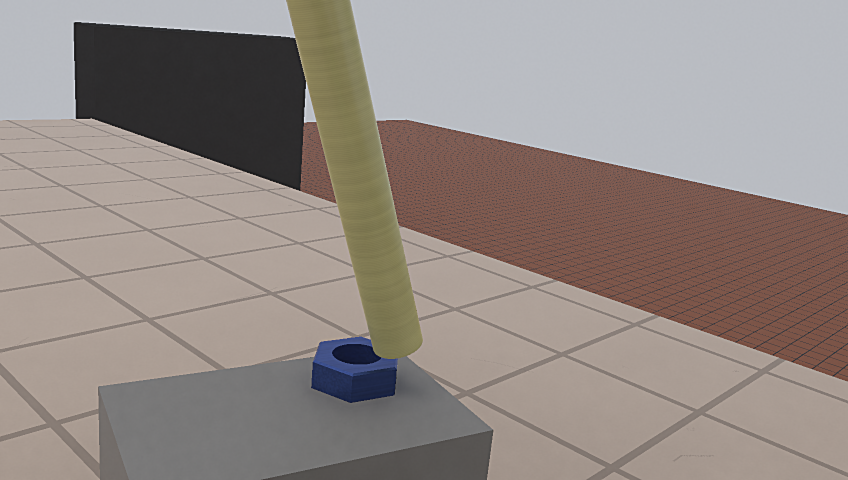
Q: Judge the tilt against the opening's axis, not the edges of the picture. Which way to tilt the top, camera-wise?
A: Away from the camera.

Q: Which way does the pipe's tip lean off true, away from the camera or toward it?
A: Away

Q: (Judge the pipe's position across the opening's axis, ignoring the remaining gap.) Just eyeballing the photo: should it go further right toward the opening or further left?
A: It should go further left.

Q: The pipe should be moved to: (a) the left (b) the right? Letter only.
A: a

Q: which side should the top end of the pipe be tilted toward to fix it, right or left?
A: right

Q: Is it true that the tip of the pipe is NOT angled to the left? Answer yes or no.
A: yes

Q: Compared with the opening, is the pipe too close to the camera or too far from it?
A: Too close
